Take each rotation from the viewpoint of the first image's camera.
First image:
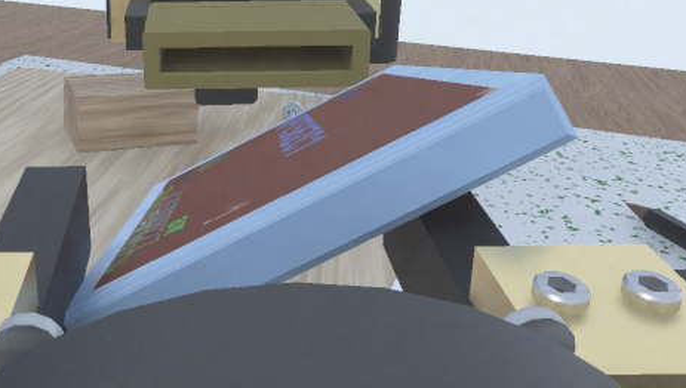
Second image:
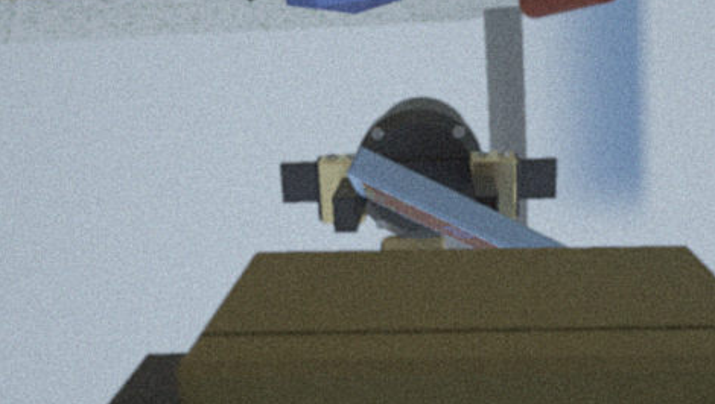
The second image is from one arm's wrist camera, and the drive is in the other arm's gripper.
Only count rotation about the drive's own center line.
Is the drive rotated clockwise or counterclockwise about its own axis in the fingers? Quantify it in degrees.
Counterclockwise, 26.3 deg
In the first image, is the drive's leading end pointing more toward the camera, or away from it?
Away
